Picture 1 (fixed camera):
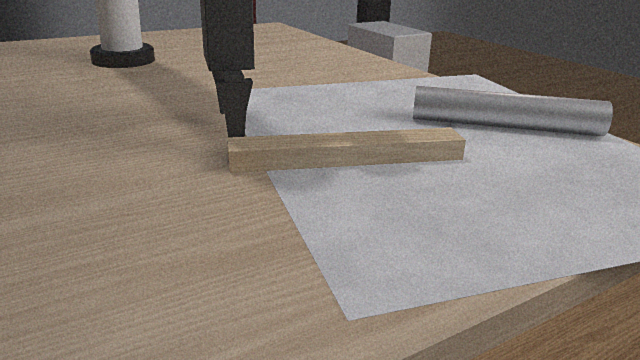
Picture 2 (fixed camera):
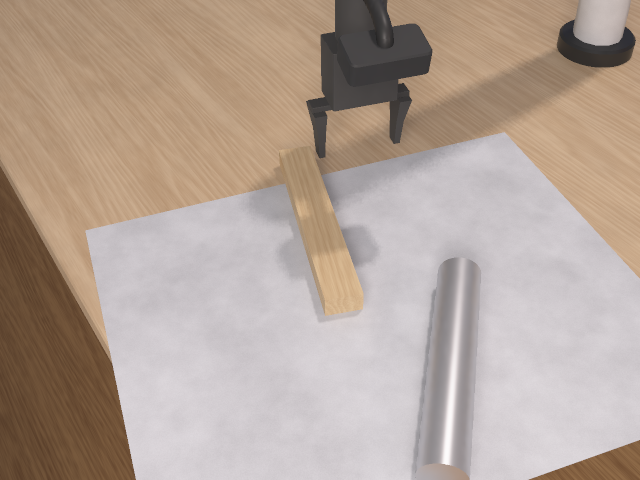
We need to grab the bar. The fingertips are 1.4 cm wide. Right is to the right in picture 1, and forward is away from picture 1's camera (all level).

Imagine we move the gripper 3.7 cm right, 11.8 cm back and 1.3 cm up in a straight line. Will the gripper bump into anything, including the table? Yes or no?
Yes
